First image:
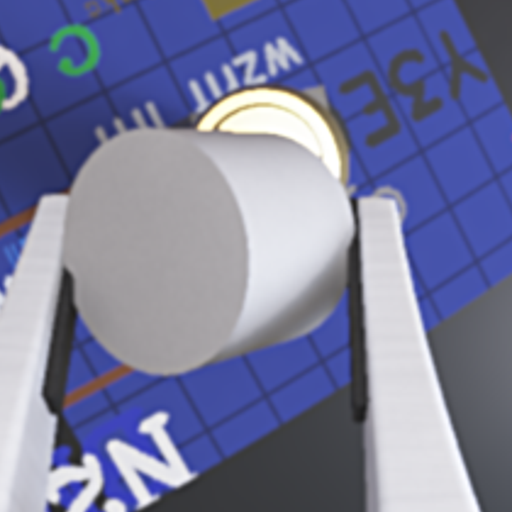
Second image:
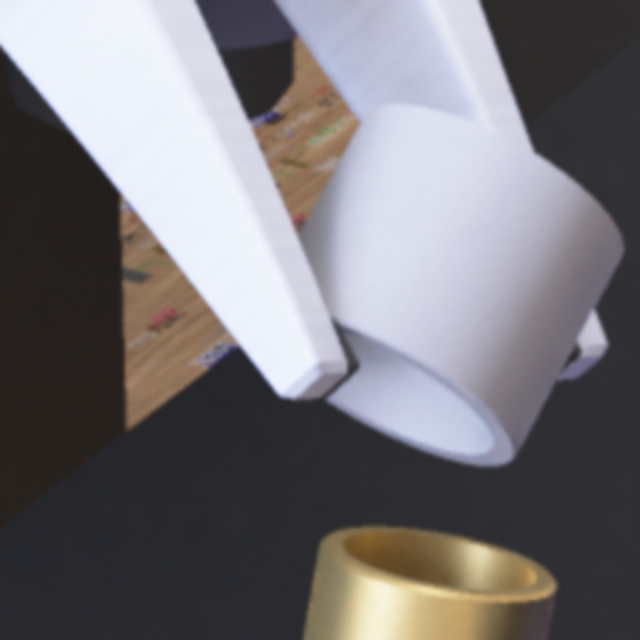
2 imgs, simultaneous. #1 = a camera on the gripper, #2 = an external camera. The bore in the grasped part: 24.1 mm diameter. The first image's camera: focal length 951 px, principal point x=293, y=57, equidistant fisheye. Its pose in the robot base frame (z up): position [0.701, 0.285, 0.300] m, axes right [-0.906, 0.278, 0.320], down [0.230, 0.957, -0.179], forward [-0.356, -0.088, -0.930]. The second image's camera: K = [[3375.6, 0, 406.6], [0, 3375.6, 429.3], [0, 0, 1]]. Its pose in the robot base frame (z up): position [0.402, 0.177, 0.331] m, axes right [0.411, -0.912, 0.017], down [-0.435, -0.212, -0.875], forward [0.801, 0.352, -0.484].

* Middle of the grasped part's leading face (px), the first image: x=262, y=236
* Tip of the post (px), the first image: x=261, y=164
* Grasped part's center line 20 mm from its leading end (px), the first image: x=167, y=250
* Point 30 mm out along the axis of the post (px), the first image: x=254, y=163
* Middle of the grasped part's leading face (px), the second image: x=382, y=389
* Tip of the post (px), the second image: x=439, y=560
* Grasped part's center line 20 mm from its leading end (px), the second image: x=476, y=217
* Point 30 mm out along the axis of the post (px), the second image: x=493, y=257
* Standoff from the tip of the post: 14.5 mm
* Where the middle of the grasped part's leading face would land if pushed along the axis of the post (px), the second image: x=357, y=532
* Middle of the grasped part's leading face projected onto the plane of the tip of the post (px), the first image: x=265, y=230
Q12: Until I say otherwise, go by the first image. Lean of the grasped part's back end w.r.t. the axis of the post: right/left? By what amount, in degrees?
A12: Left, 32.8°
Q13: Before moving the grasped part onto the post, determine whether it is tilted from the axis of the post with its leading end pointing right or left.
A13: Right
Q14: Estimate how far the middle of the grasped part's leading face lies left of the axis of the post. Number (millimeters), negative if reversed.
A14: -0.6
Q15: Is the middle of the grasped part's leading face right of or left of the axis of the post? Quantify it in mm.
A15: Right, 0.6 mm
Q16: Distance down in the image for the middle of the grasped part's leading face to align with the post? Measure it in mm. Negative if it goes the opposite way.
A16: -9.9
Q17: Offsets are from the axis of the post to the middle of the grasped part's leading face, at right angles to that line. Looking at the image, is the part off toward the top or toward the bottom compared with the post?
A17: It's off toward the bottom of the image.
